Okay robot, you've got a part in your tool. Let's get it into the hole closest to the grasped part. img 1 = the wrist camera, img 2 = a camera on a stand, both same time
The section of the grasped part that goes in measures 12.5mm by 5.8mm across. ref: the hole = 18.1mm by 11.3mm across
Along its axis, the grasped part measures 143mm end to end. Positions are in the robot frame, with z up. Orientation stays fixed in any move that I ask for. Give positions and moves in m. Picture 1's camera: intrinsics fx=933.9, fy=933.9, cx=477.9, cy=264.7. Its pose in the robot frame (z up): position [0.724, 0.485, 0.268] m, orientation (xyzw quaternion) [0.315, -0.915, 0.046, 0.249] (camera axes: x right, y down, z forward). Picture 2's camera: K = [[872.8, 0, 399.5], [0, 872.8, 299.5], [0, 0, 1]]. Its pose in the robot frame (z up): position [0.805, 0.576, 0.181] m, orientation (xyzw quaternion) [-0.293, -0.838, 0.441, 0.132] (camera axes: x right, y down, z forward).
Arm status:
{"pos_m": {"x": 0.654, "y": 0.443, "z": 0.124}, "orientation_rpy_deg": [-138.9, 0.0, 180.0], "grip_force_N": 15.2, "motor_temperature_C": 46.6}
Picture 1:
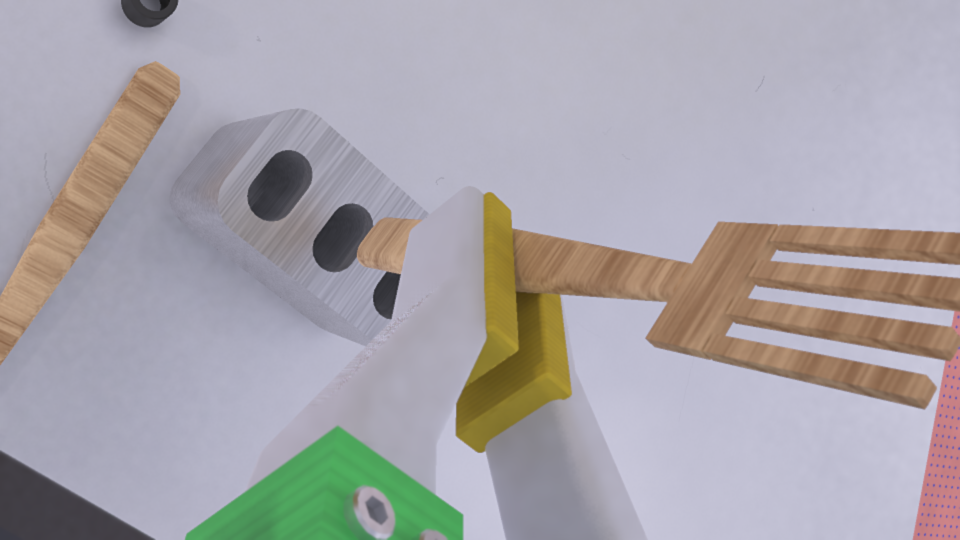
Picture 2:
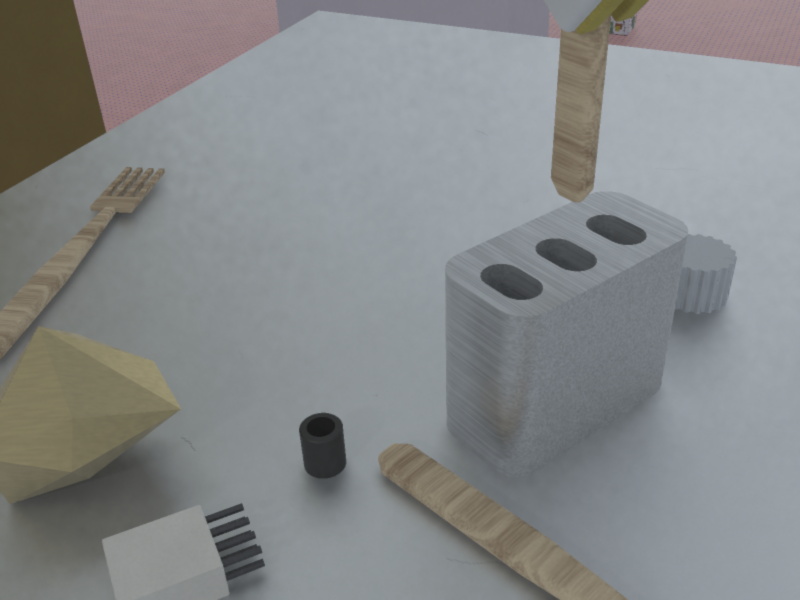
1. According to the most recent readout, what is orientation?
[-138.9, 0.0, 180.0]
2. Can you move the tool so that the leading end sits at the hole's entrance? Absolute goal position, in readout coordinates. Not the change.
{"x": 0.654, "y": 0.443, "z": 0.107}
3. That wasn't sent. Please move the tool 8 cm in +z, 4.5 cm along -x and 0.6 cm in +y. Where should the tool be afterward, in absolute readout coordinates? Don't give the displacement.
{"x": 0.609, "y": 0.449, "z": 0.204}
